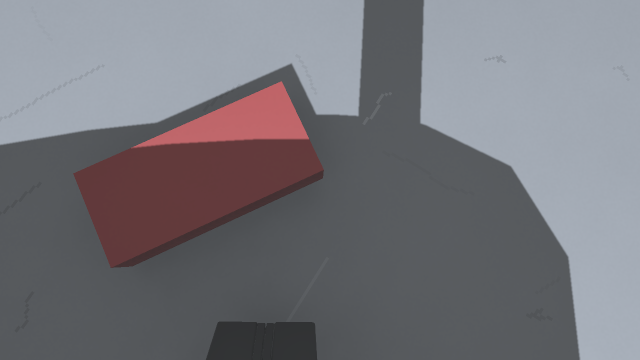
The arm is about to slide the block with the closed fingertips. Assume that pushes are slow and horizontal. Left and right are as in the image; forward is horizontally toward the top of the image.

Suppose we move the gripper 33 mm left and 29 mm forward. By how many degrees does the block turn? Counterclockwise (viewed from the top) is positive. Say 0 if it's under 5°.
-32

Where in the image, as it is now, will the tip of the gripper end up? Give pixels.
(122, 220)
